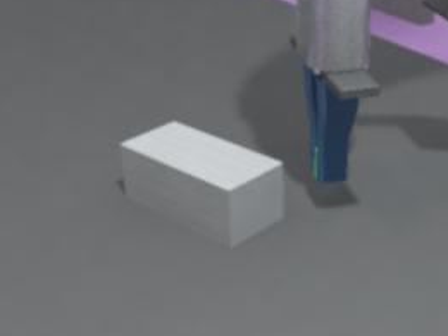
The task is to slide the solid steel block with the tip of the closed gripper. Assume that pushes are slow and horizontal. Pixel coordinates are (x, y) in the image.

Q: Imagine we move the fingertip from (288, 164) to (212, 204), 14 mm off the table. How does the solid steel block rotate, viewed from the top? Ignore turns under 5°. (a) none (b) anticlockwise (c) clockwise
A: c
